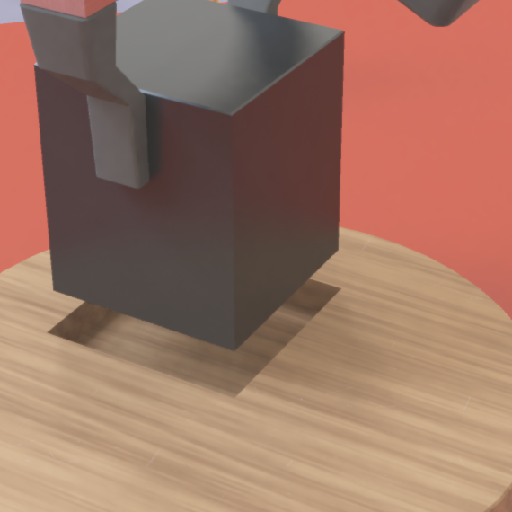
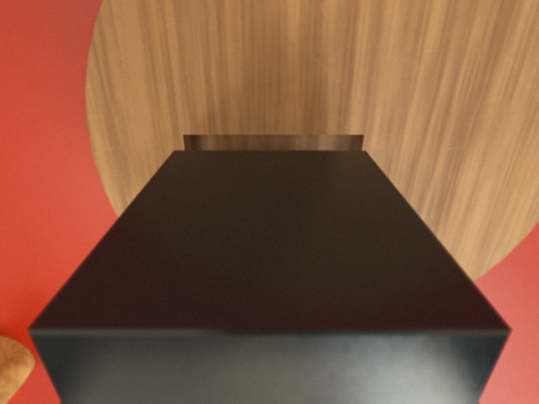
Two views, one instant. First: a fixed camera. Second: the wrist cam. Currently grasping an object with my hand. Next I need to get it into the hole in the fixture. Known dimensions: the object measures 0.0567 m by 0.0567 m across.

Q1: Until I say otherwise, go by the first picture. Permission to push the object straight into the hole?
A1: Yes. It's lined up and straight, so slide it straight in.
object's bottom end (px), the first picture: (199, 271)
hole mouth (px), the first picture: (197, 310)
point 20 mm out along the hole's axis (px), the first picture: (195, 248)
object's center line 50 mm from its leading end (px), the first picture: (194, 106)
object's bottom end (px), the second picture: (269, 231)
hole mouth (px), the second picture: (272, 213)
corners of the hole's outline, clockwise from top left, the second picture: (182, 134), (364, 134), (345, 276), (200, 276)
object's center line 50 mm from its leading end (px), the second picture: (269, 364)
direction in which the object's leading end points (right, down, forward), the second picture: [0.00, -0.46, 0.89]
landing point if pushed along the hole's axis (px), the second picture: (269, 213)
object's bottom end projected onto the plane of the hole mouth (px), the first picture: (200, 308)
